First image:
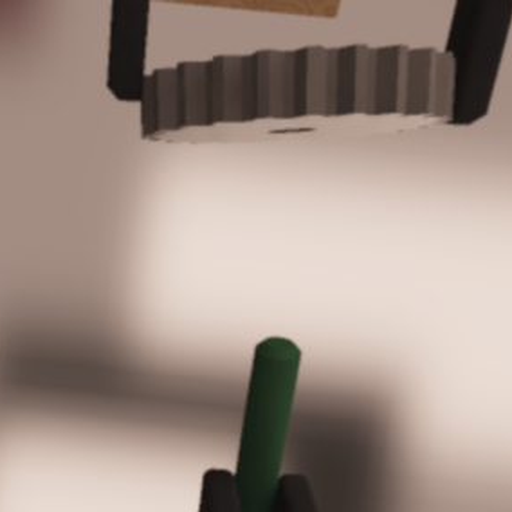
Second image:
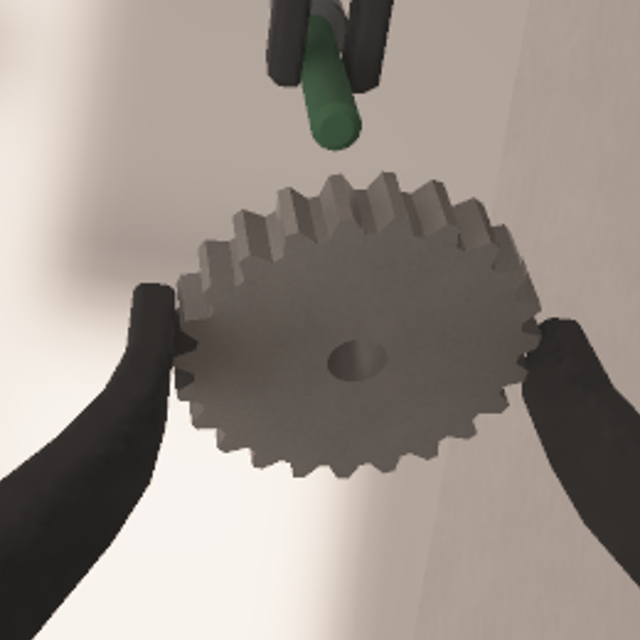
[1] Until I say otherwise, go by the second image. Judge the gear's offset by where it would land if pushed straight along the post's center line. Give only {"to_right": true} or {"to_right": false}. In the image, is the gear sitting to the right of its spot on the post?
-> {"to_right": false}
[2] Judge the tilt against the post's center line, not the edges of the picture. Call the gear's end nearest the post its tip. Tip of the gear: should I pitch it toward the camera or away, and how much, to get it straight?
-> Away, 17°
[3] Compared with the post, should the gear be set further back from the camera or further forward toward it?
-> Further forward
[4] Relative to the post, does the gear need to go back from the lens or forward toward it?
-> Forward toward the lens, 15.4 mm.
